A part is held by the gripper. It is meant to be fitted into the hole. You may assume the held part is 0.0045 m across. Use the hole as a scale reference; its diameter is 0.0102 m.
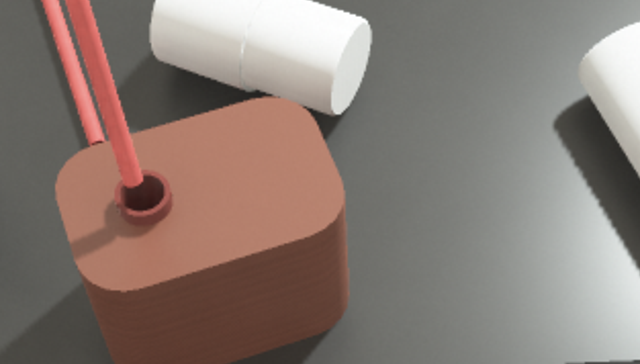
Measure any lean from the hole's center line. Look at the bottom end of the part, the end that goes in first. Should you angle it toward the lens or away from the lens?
away

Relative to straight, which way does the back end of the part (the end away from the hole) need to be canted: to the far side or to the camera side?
Camera side

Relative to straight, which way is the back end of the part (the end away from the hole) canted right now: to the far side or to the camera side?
Far side

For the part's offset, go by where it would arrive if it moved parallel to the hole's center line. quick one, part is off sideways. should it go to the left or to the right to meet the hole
to the right
